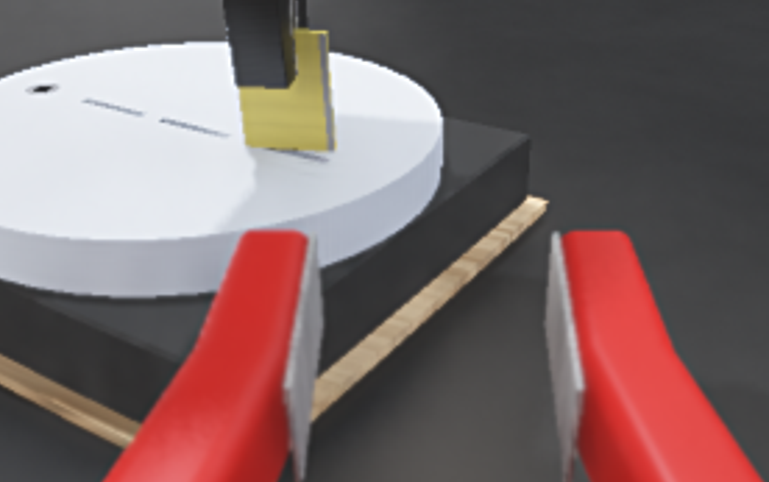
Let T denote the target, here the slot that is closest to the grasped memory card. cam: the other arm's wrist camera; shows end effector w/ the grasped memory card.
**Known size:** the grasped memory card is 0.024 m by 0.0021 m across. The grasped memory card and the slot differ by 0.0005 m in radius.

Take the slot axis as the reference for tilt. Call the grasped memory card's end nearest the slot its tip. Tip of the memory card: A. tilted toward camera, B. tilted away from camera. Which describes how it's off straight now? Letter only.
B
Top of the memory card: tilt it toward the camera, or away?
Away
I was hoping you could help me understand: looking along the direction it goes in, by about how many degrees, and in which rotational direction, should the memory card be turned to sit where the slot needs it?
19° clockwise
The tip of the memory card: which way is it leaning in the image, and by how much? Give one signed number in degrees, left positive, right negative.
-4°
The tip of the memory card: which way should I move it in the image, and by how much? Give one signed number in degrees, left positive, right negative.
4°
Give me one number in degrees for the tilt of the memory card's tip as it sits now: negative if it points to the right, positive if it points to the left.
-4°
